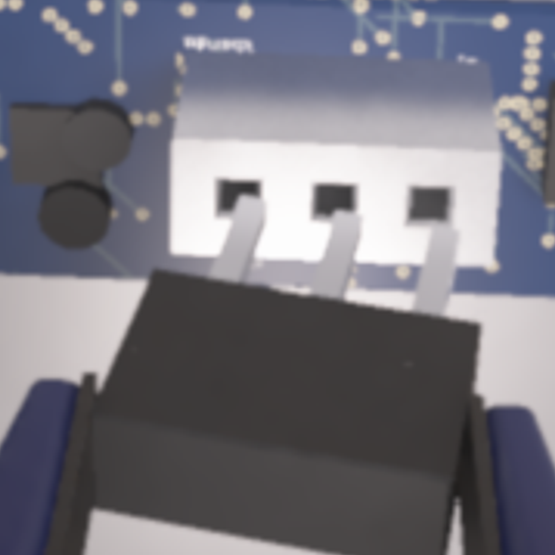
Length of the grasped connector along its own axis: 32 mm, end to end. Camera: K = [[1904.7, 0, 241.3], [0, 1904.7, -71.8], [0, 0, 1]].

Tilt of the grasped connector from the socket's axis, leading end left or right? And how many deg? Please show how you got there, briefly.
Leading end at [348, 224]
30 mm back along its center line: [271, 478]
If it were straight, that would be at [349, 465]
The difference has a component of 78.2 px left
At about 14.61 px/mm, that's 78.2 / 14.61 = 5.4 mm
Its rear end leans asin(5.4 / 30) = 10° that way, so its leading end points right
Answer: 10° right
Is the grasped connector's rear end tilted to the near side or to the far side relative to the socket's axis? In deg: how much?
3° to the far side
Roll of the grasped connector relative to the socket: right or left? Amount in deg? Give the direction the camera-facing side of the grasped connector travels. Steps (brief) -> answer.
Across its leading end, its midline runs from [240, 207] to [460, 241]
Matched to the socket, that would run from [240, 208] to [460, 240]
So it's rolled about 1° right
Answer: 1° right
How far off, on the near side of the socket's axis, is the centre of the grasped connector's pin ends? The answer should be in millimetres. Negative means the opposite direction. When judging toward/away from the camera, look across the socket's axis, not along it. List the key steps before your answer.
Leading end at [348, 224], socket at [334, 203]
Gap along the axis ≈ 2.9 mm
Pushed straight in, it lands at [348, 205]
Its miss has a component of 2.1 px to the far side
Scale that way ≈ 10.2 px/mm
Offset = 2.1 / 10.2 = 0.2 mm
Answer: -0.2
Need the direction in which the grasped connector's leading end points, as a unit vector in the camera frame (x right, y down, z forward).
[0.23, -0.45, 0.86]
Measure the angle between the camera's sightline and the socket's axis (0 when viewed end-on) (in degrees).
32
